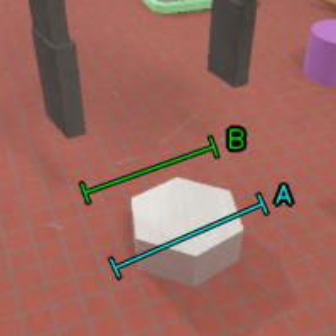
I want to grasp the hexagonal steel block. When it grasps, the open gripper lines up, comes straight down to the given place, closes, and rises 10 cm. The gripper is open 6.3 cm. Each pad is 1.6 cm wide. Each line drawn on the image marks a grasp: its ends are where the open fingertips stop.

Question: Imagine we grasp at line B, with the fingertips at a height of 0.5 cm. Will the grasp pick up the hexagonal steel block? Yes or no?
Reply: No
